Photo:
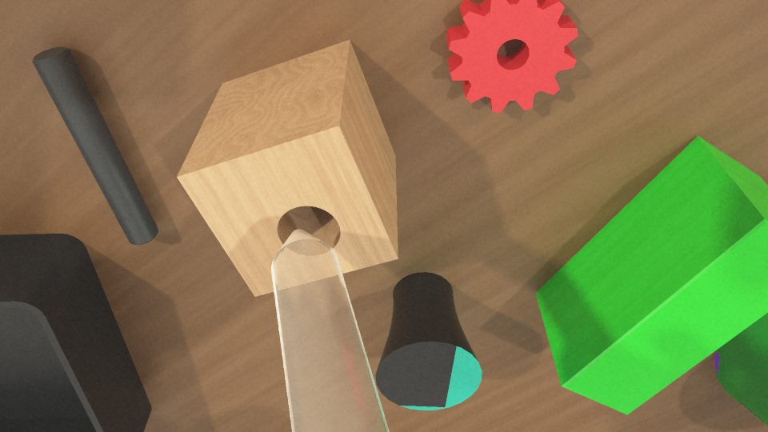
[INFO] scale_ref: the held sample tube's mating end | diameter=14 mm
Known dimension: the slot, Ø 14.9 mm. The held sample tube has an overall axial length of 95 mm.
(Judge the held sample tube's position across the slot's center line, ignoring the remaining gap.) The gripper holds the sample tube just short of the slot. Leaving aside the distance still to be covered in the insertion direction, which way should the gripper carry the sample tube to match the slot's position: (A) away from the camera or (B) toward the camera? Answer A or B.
A
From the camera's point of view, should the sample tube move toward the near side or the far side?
Toward the far side.
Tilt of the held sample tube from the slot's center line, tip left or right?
Left
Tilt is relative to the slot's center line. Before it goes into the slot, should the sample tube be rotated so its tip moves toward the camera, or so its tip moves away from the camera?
It should be rotated so its tip moves toward the camera.
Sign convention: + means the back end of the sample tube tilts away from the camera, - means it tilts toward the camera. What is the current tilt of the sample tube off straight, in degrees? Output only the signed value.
-8.6
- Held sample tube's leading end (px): [298, 235]
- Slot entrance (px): [308, 231]
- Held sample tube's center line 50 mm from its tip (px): [334, 403]
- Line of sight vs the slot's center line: 38.7°
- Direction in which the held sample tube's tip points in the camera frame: [-0.23, -0.50, 0.84]
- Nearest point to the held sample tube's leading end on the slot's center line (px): [306, 250]
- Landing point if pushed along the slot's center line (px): [301, 217]
